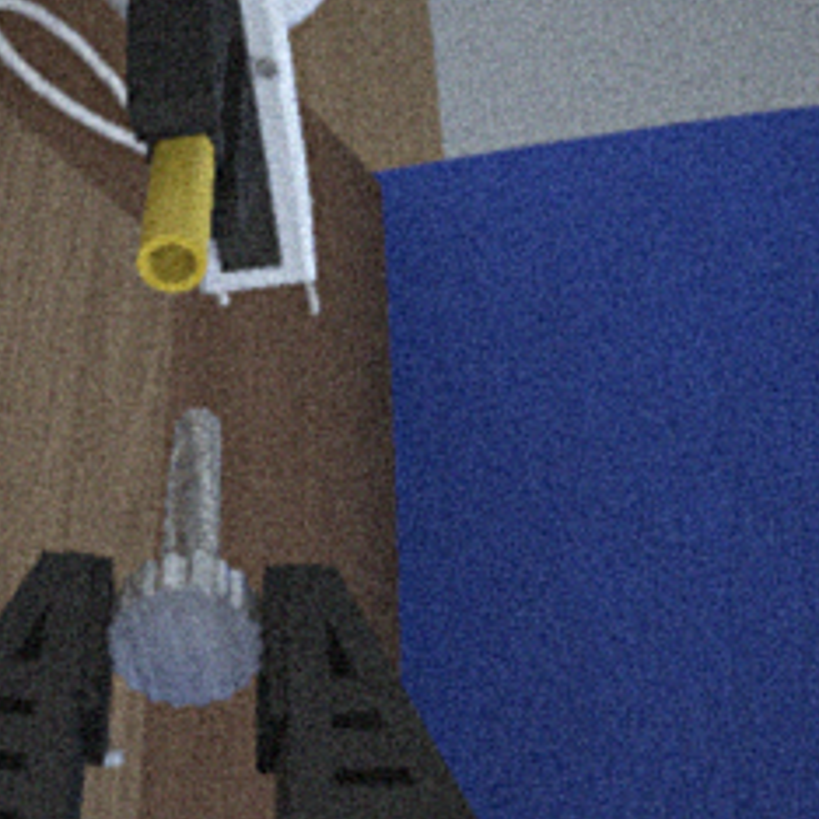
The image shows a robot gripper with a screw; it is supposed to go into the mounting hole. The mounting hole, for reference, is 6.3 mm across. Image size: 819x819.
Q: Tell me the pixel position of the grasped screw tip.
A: (197, 428)
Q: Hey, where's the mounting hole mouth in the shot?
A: (172, 264)
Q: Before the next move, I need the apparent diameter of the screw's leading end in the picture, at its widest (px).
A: 45 px
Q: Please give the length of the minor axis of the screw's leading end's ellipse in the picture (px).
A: 40 px
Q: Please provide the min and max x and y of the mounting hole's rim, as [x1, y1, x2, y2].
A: [147, 243, 197, 283]
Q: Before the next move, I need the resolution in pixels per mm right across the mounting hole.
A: 7.9
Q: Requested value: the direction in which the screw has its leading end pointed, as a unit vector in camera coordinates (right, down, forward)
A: [-0.03, -0.44, 0.90]
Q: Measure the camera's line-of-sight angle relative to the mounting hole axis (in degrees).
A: 36 degrees
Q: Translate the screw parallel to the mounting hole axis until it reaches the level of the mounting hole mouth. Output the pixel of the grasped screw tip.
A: (201, 361)
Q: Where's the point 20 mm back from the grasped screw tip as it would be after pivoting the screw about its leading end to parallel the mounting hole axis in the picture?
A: (191, 553)
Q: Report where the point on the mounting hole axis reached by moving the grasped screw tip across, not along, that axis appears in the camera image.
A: (165, 329)
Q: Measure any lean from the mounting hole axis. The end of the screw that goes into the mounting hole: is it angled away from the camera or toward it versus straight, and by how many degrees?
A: Away from the camera, 18°
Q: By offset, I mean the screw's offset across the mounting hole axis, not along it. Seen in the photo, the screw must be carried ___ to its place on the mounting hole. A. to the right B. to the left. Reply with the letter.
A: B
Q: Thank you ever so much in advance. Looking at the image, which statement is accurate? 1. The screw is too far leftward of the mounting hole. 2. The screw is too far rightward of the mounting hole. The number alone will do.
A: 2
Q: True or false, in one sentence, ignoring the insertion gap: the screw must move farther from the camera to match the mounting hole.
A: False, it must not move farther from the camera.
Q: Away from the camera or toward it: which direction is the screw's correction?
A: Toward the camera.
